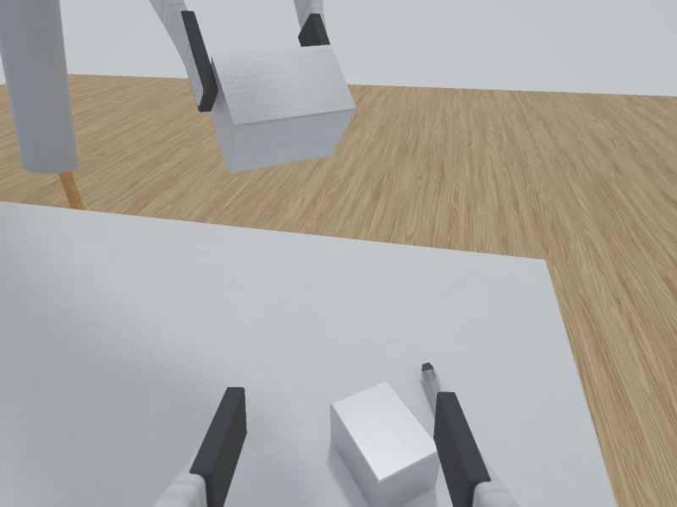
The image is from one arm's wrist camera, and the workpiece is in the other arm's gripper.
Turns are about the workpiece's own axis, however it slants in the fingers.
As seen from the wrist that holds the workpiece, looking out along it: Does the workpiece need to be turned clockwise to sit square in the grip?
No

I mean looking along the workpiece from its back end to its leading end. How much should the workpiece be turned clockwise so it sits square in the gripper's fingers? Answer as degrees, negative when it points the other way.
-7
